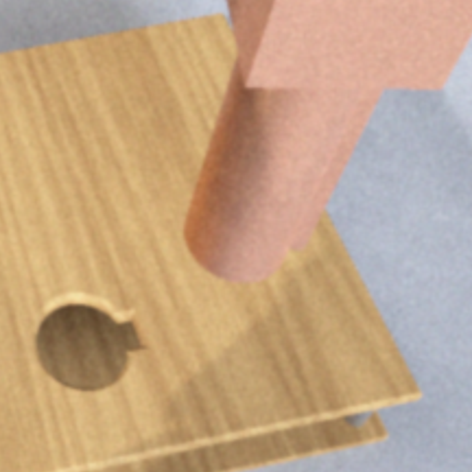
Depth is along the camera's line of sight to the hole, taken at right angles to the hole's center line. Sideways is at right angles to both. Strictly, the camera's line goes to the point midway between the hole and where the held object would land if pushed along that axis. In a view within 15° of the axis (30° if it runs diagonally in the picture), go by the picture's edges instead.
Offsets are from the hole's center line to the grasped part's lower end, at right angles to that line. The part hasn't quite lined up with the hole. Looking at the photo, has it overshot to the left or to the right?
It has overshot to the right.
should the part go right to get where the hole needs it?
no
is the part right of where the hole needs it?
yes
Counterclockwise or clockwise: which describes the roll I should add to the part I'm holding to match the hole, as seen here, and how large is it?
Counterclockwise, 13°.
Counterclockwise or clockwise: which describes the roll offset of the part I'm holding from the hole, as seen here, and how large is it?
Clockwise, 13°.
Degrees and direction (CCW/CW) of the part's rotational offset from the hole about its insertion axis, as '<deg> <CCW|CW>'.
13 CW
